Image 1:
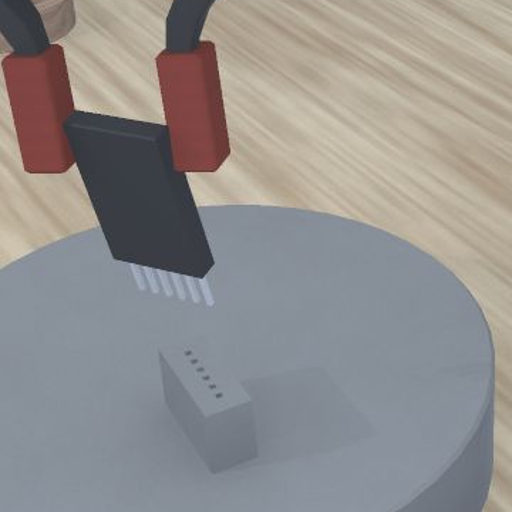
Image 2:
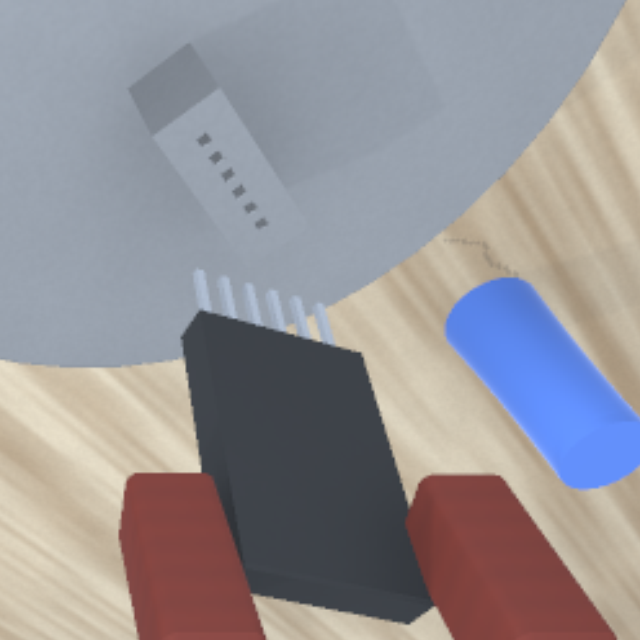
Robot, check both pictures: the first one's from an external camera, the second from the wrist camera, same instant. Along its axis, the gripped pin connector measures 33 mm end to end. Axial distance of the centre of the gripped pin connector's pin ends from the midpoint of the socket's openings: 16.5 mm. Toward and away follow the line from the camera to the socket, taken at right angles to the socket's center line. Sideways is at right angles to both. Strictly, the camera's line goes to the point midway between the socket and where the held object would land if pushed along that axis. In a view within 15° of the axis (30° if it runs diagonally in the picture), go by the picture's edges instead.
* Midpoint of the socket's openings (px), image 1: x=203, y=373
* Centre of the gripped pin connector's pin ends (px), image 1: x=176, y=296
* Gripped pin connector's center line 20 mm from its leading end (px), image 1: x=140, y=196
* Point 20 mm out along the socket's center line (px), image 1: x=191, y=270
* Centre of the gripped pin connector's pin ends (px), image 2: x=259, y=289
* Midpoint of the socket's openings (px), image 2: x=234, y=183
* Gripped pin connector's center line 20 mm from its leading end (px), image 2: x=298, y=456
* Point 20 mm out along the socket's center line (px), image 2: x=297, y=289
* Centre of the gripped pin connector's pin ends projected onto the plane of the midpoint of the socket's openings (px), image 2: x=211, y=202
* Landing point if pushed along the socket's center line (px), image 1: x=187, y=380

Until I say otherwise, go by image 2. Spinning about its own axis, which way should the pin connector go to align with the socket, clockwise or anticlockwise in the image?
It should go clockwise.

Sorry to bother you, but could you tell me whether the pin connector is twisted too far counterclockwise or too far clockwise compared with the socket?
Counterclockwise

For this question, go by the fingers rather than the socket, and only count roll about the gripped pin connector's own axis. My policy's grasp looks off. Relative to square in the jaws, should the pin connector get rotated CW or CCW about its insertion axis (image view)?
CCW

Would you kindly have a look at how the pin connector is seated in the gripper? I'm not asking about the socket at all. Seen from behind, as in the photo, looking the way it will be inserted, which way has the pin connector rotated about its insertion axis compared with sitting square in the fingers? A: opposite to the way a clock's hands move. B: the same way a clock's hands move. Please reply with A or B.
B

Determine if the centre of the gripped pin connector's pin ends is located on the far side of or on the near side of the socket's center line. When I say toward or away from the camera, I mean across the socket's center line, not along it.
Far side

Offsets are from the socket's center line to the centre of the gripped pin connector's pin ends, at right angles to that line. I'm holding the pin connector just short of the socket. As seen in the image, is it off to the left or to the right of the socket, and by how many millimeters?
To the left, 3 mm

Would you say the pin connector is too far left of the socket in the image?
Yes

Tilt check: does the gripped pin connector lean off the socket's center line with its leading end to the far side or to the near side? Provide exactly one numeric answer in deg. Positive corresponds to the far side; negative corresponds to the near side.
-3.7

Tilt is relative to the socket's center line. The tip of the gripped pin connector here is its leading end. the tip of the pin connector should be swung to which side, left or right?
left

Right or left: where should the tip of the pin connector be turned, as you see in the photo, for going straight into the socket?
left

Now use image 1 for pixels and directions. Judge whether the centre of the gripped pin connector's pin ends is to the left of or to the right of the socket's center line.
Left

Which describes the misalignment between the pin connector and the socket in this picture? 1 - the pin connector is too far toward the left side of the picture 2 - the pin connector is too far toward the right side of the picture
1
